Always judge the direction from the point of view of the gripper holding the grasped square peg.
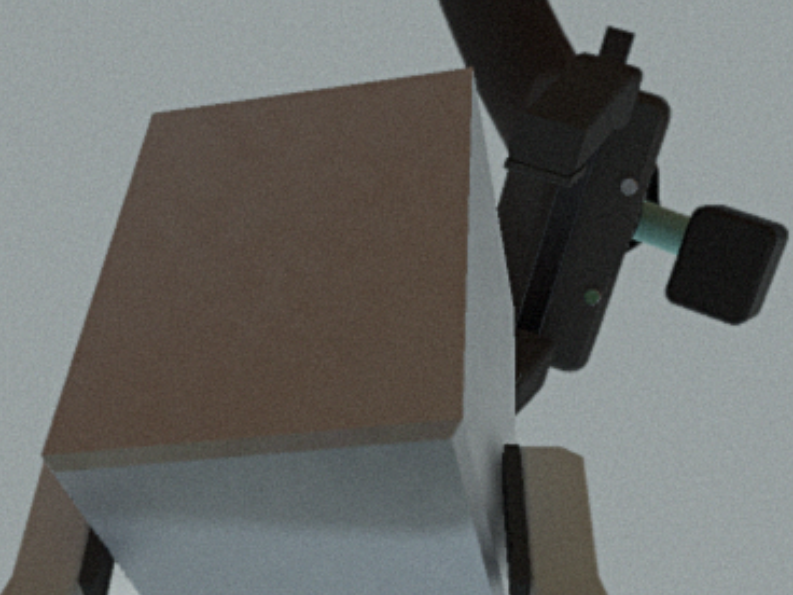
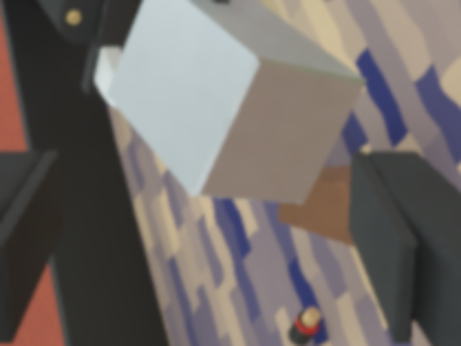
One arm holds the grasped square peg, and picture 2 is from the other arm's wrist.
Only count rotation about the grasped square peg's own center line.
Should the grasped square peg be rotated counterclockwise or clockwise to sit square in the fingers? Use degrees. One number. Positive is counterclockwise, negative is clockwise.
-11

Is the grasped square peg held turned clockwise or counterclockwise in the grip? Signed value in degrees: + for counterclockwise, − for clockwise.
11

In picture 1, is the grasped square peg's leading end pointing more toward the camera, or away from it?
away
